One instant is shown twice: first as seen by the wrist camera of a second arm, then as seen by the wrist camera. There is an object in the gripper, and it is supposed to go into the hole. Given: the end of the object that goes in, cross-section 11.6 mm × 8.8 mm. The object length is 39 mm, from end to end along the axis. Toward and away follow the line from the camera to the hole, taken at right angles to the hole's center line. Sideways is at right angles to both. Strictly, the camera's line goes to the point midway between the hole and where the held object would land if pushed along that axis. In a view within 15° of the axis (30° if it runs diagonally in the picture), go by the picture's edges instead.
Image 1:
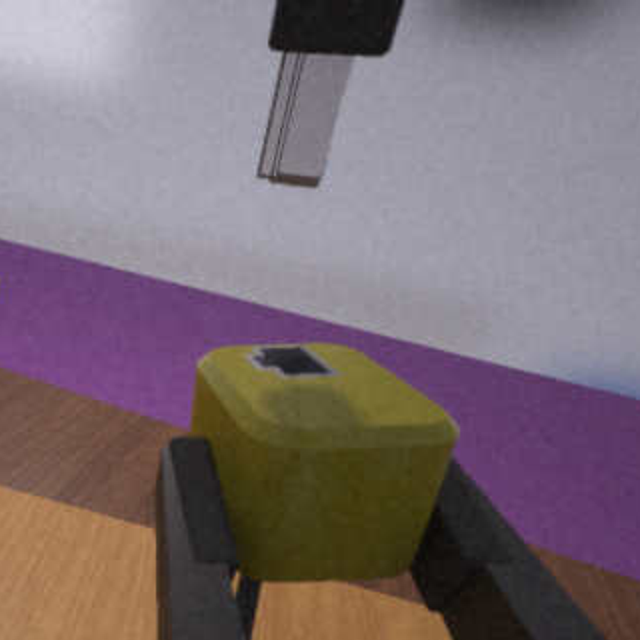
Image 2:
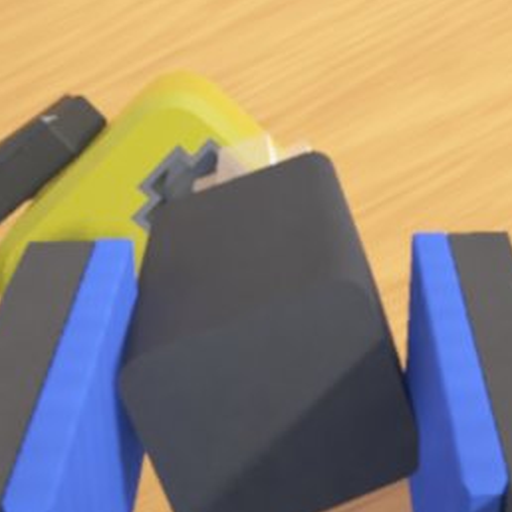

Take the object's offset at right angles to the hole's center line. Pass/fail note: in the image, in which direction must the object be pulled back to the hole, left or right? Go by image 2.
Left
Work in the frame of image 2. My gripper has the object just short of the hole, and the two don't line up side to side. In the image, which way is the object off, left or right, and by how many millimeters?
Right, 7 mm
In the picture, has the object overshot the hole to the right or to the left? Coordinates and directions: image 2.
It has overshot to the right.
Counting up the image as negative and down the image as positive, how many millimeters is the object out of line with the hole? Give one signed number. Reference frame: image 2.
-7 mm
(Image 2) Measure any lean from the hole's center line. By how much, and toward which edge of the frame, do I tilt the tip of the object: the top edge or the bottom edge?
6° toward the bottom edge
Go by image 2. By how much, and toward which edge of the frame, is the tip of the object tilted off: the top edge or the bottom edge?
6° toward the top edge
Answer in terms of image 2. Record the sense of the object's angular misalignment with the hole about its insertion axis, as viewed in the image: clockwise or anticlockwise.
clockwise
